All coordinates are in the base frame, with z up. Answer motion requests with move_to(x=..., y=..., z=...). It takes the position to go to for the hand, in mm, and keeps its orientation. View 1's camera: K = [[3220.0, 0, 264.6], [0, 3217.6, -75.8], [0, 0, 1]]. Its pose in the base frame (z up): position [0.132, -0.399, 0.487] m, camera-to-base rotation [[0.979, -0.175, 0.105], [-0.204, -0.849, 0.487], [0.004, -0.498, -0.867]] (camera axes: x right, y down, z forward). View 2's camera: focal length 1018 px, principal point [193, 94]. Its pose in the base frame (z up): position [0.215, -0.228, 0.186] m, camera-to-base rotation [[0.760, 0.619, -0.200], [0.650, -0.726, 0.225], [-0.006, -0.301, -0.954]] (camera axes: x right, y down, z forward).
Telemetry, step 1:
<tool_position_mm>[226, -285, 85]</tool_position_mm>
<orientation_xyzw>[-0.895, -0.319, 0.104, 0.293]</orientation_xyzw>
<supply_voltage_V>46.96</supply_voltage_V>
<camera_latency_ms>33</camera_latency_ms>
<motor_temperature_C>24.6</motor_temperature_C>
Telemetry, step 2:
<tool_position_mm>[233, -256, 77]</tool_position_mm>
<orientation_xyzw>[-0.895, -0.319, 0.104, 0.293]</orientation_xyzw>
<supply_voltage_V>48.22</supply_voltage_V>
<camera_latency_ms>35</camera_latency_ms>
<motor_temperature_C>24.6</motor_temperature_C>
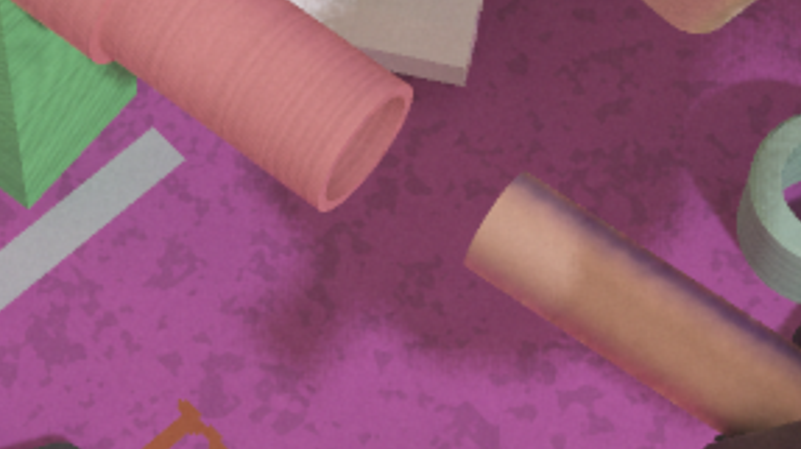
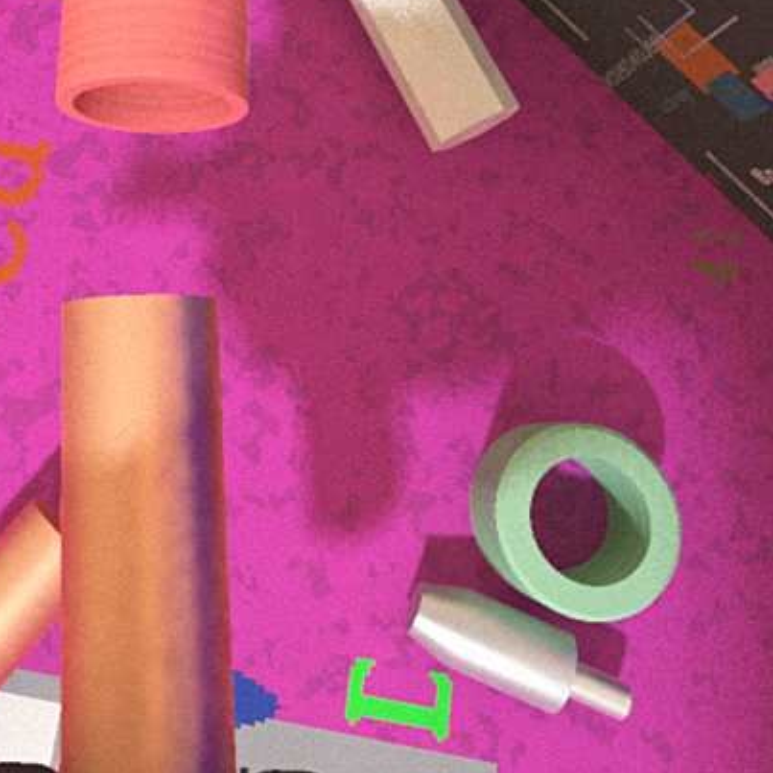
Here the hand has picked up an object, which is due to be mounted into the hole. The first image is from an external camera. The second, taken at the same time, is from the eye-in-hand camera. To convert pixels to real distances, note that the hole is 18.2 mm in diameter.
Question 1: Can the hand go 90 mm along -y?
move_to(x=233, y=-346, z=77)
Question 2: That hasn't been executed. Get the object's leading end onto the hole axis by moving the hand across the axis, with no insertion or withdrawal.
move_to(x=233, y=-256, z=70)
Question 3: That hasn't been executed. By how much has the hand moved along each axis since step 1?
[7, 29, -8]
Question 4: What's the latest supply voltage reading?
48.22 V
